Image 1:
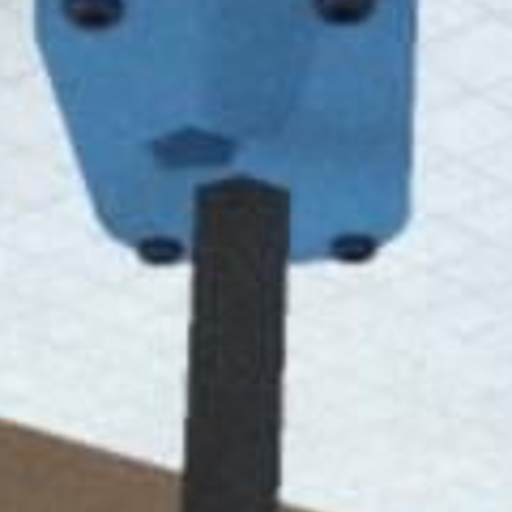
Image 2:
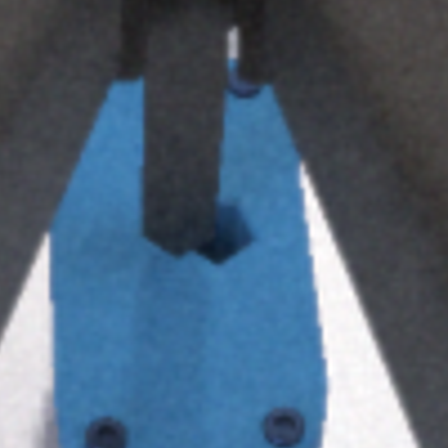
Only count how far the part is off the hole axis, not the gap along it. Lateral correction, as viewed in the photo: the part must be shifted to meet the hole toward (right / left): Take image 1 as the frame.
Left
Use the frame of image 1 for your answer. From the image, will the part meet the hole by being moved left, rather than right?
Yes
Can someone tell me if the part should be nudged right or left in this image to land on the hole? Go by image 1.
It should be nudged left.
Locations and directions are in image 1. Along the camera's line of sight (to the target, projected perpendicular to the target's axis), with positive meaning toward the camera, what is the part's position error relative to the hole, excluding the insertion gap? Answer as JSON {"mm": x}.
{"mm": 3.3}
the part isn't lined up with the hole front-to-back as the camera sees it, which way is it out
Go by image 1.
forward, toward the camera
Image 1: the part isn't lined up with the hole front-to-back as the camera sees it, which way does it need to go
back, away from the camera
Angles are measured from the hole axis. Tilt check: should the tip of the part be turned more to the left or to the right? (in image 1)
left
